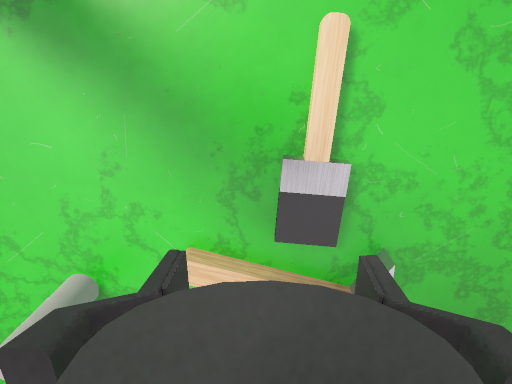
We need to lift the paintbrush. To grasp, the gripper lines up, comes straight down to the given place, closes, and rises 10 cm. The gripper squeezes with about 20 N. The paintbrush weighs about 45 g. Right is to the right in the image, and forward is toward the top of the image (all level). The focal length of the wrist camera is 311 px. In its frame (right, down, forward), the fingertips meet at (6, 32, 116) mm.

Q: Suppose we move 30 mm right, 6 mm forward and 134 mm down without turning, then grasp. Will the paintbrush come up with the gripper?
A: Yes

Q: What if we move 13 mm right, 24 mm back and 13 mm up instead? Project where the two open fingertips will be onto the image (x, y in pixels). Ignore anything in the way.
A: (218, 353) and (393, 361)

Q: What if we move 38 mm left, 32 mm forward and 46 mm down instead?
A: (131, 160) and (258, 161)
